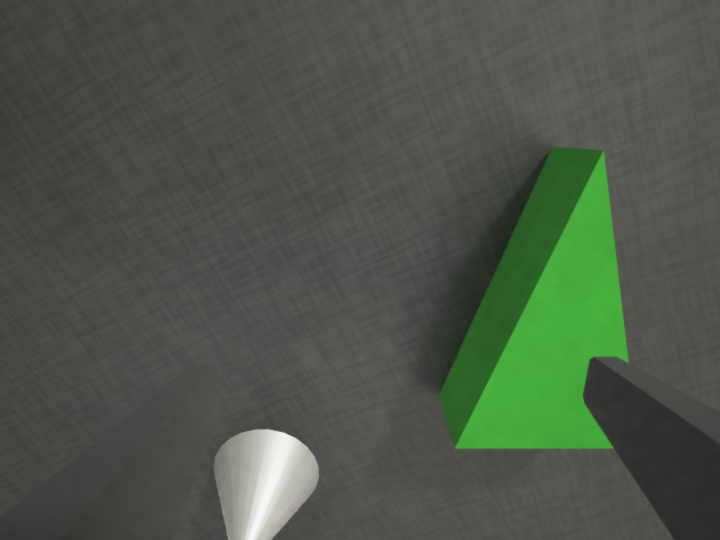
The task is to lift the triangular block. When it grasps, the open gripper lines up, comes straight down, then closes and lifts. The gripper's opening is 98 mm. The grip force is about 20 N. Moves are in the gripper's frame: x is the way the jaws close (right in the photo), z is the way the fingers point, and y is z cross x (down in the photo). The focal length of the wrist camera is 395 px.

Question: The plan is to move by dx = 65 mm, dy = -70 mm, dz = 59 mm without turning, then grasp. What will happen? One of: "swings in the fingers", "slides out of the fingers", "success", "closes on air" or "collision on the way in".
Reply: closes on air
